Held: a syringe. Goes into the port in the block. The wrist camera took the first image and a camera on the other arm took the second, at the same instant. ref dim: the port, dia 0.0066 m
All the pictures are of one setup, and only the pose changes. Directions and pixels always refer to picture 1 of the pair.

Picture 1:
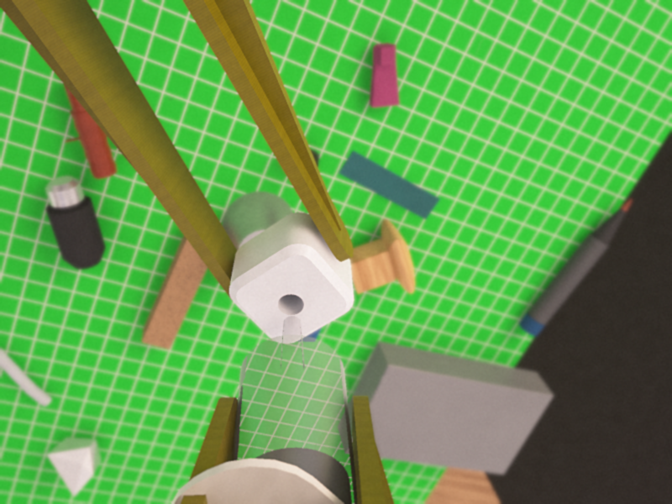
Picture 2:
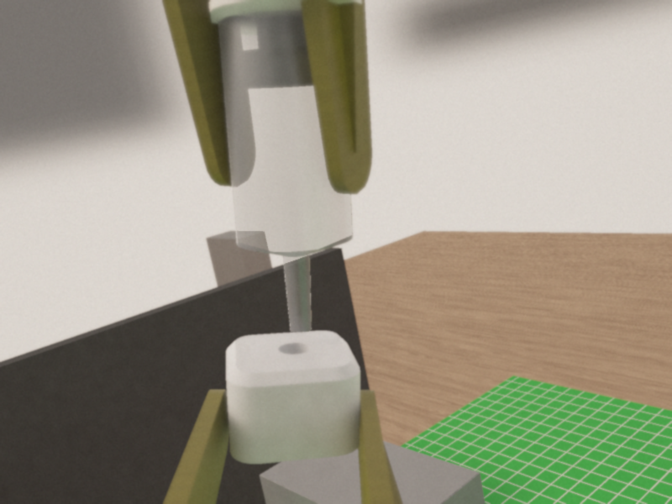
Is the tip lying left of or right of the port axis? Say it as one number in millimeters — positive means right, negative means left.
0.5
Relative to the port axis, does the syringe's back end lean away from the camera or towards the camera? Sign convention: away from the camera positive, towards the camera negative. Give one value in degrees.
-1.0

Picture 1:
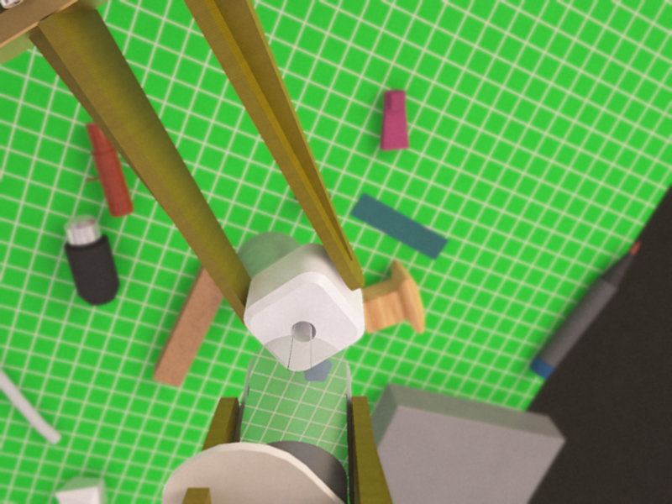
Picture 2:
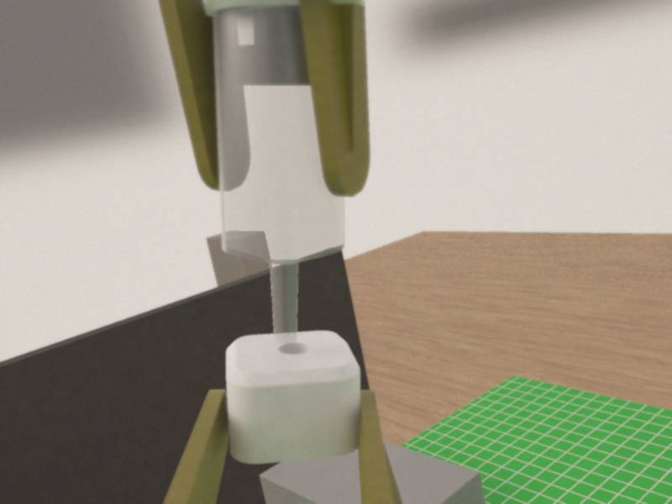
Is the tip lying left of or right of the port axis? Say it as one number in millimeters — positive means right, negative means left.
-0.2
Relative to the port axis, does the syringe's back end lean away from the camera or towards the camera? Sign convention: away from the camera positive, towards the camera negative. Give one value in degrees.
0.1

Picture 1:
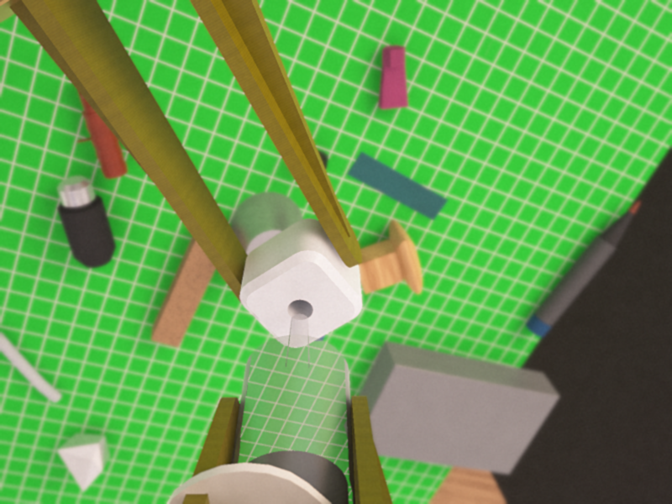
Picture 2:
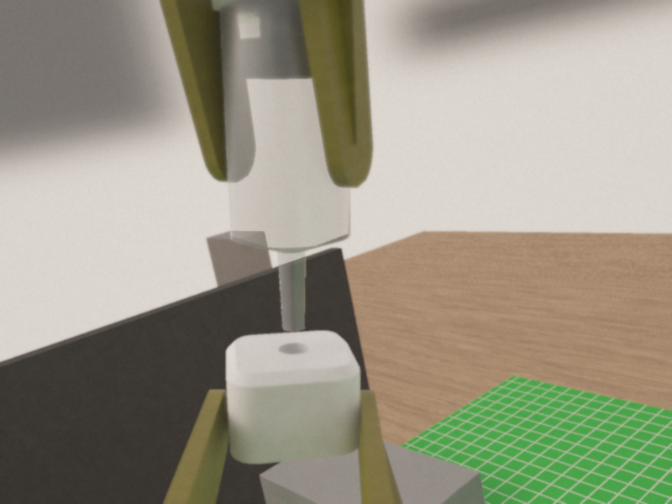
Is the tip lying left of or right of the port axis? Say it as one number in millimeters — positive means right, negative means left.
0.0
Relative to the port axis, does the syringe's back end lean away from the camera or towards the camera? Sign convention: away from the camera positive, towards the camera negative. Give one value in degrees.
0.0

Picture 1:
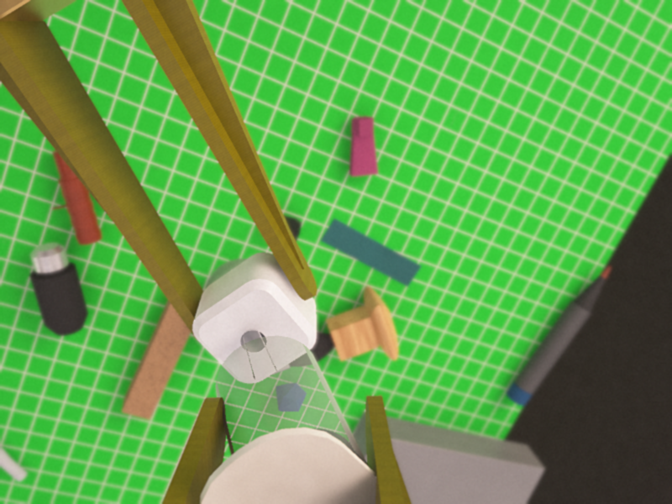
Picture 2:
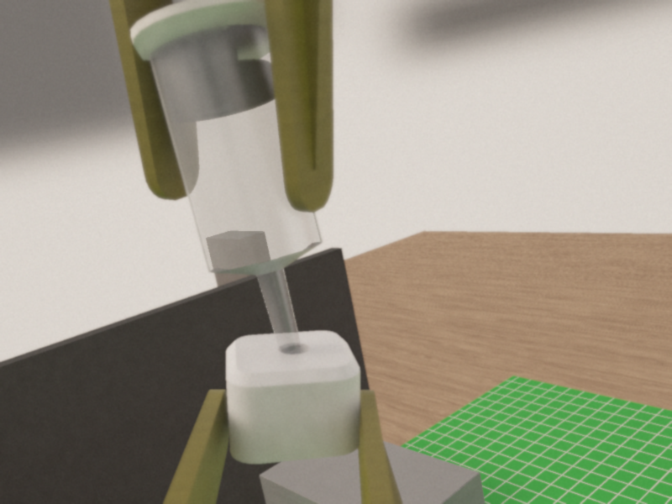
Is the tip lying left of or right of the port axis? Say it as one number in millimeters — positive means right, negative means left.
-0.7

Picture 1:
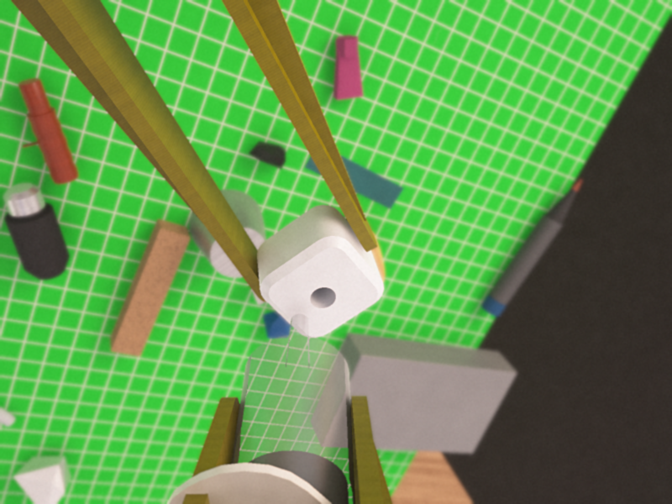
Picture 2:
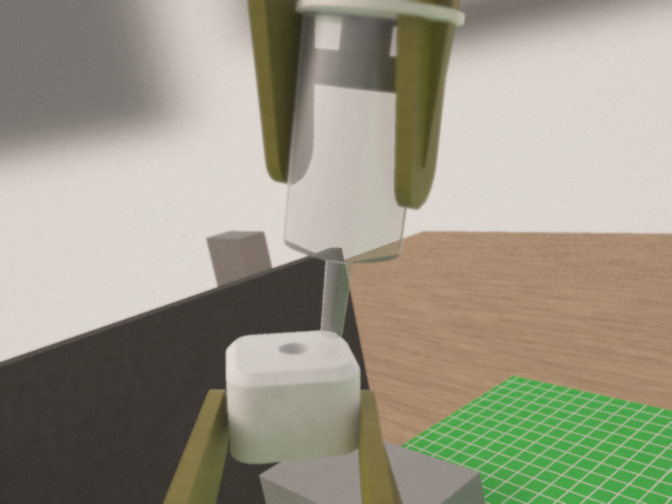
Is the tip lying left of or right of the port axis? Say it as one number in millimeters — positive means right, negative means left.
-6.8
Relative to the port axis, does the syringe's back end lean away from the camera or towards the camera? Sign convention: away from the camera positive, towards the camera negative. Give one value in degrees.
-1.2
